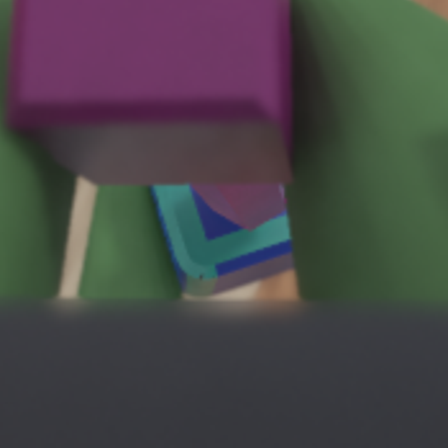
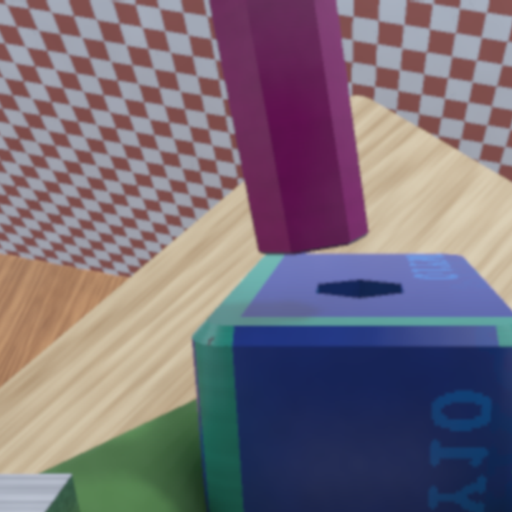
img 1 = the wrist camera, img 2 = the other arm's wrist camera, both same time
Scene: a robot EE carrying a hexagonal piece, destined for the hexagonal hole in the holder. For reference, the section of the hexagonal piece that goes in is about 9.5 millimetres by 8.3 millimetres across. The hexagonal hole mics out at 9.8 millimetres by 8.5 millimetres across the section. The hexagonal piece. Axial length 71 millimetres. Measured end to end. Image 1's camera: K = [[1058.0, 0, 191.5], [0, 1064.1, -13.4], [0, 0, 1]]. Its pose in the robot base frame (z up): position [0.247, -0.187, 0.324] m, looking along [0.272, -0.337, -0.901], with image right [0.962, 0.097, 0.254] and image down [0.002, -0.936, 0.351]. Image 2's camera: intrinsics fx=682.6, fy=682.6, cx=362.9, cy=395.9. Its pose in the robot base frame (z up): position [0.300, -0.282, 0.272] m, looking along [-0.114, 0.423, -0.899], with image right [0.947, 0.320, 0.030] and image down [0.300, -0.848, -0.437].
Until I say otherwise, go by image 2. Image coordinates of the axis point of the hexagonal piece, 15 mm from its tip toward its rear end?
(281, 49)
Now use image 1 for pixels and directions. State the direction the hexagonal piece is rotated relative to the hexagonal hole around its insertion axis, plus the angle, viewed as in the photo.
clockwise, 19°
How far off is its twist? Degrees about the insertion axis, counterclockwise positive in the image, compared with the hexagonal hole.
-19
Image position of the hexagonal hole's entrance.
(252, 116)
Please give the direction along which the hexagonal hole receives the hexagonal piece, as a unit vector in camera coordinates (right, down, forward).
[-0.01, 0.36, 0.93]
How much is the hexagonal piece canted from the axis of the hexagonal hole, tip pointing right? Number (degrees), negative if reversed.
8
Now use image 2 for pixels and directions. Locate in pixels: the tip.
(314, 245)
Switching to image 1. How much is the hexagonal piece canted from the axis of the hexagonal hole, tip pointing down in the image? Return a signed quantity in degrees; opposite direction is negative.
-2
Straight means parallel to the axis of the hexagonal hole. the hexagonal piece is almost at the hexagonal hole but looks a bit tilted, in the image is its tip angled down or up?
its tip is angled up.
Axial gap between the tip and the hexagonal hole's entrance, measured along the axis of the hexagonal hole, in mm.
5.3 mm
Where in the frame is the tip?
(249, 188)
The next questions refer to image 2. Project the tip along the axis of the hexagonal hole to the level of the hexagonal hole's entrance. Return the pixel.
(316, 308)
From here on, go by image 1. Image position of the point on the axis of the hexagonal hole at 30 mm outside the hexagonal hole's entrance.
(273, 39)
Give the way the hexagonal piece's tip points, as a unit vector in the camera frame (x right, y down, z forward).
[0.13, 0.32, 0.94]
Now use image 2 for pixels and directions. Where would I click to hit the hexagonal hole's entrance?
(359, 288)
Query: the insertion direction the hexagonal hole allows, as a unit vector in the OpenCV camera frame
[0.00, 0.94, 0.34]
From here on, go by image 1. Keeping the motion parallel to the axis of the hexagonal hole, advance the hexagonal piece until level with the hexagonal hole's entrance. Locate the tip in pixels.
(246, 196)
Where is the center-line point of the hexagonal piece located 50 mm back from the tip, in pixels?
(193, 86)
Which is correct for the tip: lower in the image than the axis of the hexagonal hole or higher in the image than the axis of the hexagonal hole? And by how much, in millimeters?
Lower, 9.5 mm
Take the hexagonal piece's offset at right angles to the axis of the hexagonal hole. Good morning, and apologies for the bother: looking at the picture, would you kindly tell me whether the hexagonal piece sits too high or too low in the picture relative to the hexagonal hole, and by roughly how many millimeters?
Too low, by 9.5 mm
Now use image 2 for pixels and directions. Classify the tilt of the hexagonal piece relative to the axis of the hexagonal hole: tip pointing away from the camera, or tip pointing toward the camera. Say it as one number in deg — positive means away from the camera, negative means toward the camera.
-1
